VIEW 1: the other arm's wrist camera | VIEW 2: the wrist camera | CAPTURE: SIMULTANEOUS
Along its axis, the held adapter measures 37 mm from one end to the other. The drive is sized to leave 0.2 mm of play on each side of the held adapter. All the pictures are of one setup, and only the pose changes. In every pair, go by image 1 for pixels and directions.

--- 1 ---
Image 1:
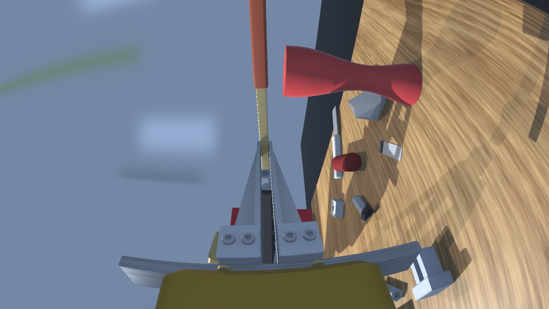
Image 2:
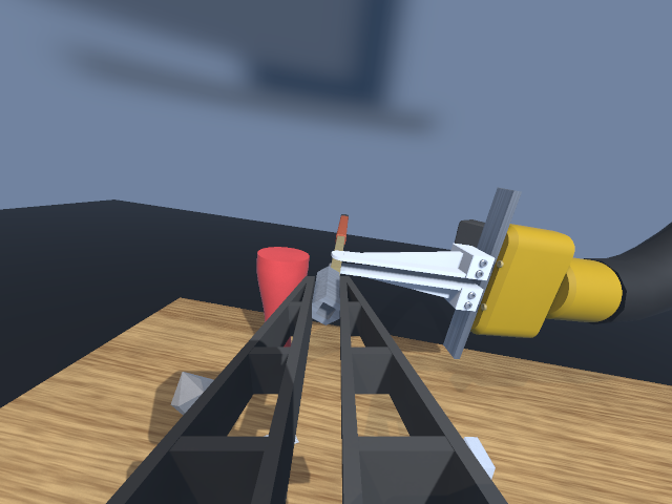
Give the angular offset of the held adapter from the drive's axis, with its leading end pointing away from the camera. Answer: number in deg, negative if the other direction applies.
3
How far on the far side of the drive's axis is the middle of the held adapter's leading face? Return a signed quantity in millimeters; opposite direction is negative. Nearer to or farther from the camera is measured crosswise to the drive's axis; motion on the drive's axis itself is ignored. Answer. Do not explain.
3.3
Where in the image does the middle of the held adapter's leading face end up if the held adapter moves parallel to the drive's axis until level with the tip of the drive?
(264, 164)
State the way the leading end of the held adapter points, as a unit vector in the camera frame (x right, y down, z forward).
[0.00, -0.78, -0.63]

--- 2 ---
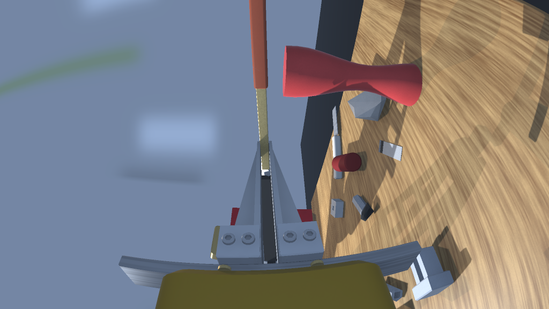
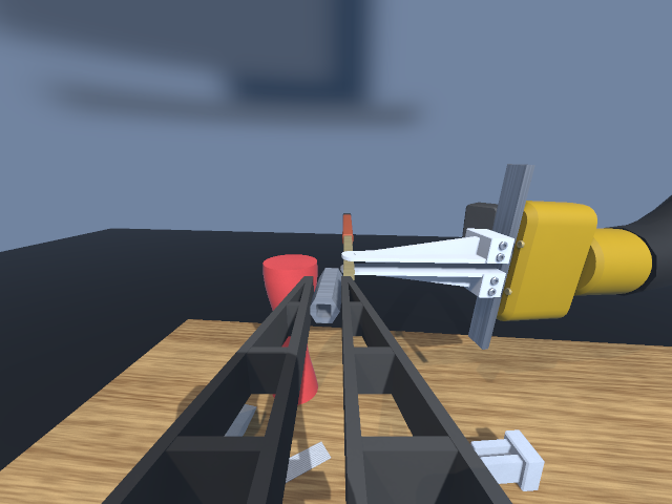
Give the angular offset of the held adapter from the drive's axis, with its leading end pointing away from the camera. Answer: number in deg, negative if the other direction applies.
-3
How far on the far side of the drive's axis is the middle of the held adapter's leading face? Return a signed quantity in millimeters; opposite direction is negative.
9.6
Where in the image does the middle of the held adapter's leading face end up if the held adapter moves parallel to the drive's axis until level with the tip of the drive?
(268, 158)
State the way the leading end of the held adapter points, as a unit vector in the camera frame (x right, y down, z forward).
[0.00, -0.70, -0.71]

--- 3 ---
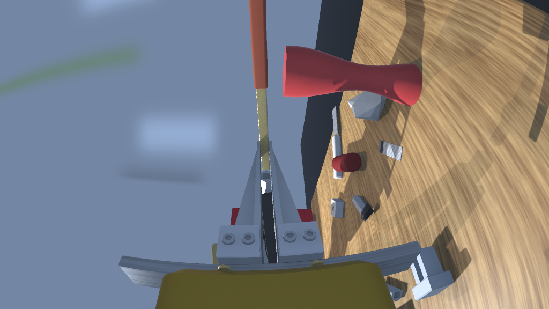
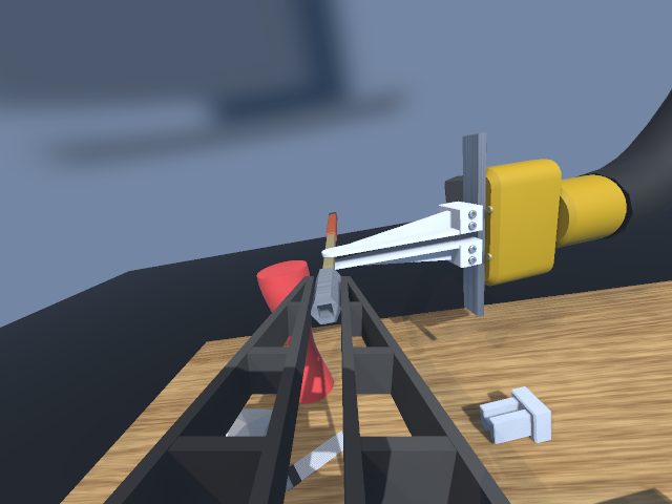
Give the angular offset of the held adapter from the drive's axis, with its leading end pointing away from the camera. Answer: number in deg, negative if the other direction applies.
0
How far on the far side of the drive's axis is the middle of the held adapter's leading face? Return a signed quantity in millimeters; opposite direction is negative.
-0.1
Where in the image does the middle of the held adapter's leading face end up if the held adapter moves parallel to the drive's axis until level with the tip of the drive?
(265, 166)
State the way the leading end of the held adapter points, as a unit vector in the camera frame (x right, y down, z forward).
[-0.01, -0.74, -0.67]
